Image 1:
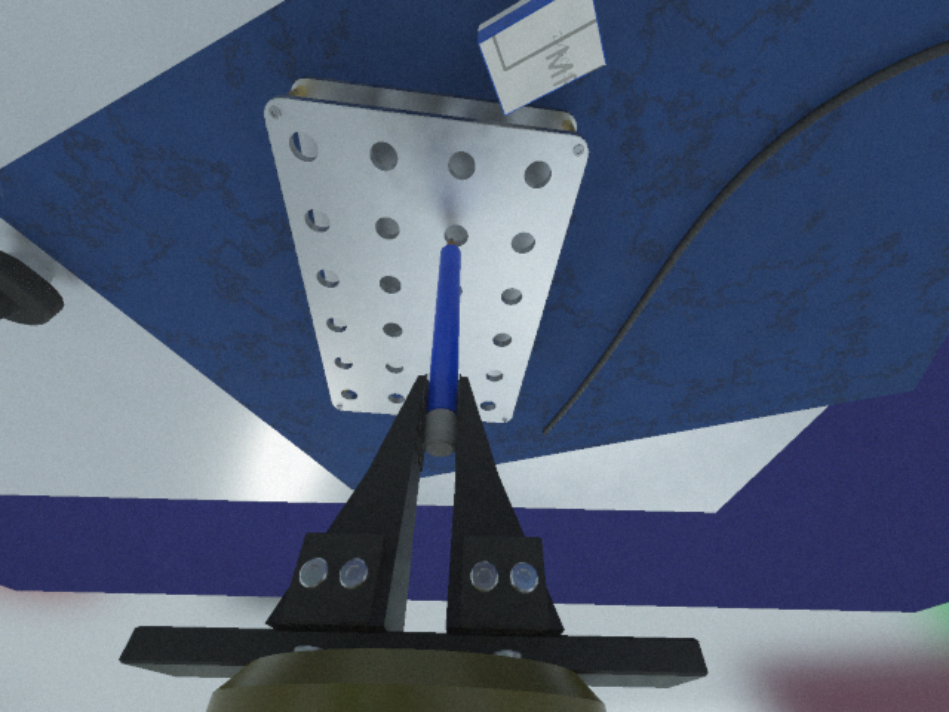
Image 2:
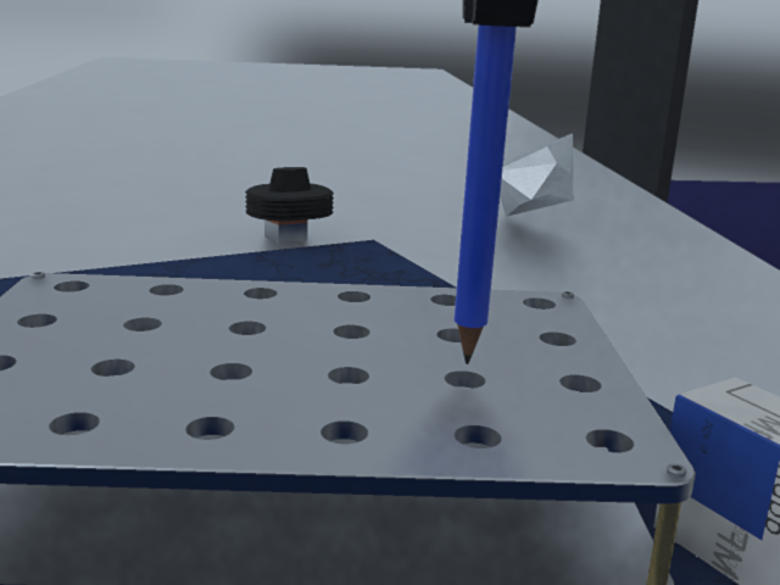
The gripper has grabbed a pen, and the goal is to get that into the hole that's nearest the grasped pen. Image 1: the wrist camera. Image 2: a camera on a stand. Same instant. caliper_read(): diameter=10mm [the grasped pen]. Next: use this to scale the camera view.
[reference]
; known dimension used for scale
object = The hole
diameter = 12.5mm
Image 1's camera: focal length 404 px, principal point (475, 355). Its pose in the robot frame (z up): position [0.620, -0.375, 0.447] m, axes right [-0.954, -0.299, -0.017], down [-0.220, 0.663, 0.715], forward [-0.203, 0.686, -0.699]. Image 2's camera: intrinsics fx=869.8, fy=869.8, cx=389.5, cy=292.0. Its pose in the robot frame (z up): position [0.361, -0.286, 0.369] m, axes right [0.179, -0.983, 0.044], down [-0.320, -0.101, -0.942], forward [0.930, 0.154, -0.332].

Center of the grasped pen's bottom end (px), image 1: (451, 238)
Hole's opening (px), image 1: (456, 235)
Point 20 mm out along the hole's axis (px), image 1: (454, 257)
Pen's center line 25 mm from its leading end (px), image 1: (450, 266)
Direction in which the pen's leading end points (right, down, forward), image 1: [-0.01, -0.71, 0.70]
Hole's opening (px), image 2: (464, 379)
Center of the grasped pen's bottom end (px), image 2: (467, 363)
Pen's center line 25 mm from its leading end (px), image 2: (474, 286)
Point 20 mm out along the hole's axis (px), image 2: (469, 317)
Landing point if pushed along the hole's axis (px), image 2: (466, 376)
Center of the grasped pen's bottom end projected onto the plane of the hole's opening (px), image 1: (452, 234)
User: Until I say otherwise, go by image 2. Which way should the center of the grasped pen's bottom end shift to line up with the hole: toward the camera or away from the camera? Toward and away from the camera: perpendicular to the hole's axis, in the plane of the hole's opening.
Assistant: Toward
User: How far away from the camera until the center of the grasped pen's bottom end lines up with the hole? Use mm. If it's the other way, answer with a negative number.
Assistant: -2.2
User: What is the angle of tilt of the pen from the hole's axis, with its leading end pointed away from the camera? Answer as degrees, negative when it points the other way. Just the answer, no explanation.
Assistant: 2
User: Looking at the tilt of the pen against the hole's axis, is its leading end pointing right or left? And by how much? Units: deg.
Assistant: 0 degrees
